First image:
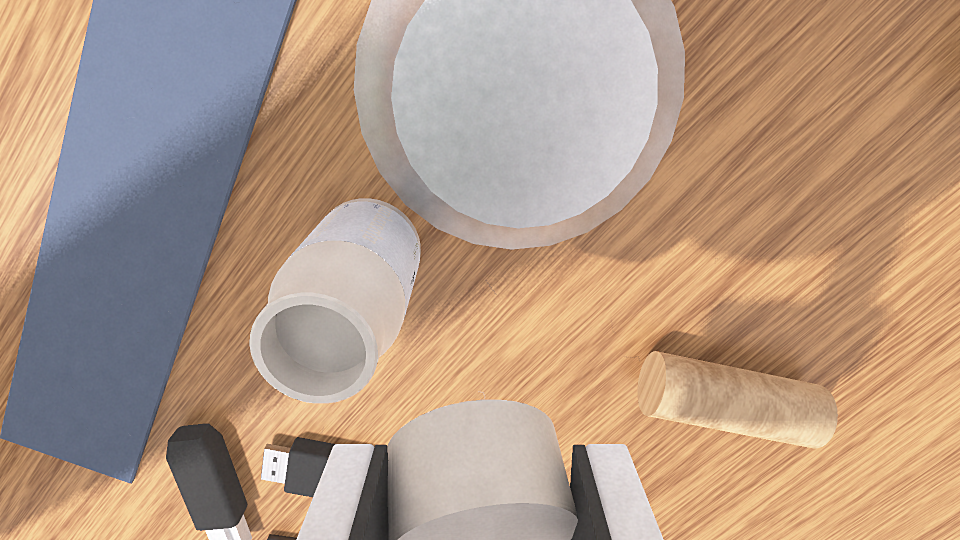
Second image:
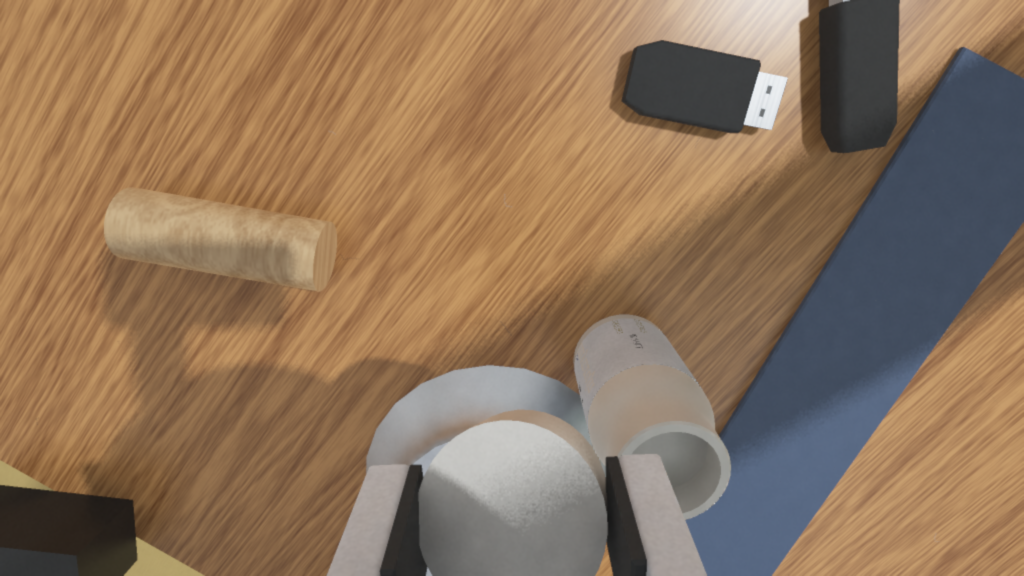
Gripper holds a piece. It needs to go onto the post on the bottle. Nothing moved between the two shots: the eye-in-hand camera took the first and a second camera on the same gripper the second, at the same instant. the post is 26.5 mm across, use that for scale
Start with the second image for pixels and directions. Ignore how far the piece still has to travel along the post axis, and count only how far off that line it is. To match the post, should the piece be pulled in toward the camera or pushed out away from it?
Pushed out
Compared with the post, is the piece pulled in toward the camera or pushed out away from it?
Pulled in
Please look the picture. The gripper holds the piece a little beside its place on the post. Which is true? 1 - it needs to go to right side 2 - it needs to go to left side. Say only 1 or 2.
1
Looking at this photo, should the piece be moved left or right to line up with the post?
It should be moved right.
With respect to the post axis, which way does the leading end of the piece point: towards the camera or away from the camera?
away
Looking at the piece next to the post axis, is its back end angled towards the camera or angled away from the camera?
towards
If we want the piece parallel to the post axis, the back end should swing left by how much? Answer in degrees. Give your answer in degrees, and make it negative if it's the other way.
-3.6
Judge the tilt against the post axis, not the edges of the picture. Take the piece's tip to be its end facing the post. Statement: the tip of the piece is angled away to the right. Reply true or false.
true
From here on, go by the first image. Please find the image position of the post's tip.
[313, 351]
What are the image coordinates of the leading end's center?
[471, 444]
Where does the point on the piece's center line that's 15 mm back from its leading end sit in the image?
[483, 527]
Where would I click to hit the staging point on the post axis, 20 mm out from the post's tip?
[281, 411]
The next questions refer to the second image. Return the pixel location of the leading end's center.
[525, 492]
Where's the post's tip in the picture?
[672, 474]
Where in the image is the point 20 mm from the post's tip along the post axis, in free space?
[700, 539]
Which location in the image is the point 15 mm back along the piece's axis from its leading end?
[511, 515]
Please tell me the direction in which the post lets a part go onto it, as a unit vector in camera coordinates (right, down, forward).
[0.00, -0.29, 0.96]
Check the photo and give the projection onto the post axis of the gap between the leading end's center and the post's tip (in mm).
16.9 mm
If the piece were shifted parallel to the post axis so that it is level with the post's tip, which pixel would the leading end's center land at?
[524, 443]
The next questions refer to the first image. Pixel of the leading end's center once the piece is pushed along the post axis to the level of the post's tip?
[472, 391]
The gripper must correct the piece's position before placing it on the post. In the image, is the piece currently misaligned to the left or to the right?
To the right
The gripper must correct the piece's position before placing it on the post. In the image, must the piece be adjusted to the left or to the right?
To the left
